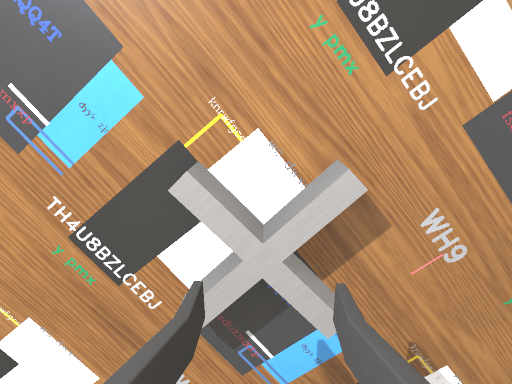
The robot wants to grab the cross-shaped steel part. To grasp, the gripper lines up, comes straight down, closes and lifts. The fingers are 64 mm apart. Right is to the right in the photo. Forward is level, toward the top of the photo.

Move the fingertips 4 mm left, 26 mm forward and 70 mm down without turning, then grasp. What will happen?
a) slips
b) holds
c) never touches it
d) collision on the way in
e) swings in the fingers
d

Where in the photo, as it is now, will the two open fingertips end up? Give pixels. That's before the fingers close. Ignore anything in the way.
(217, 205) and (310, 205)
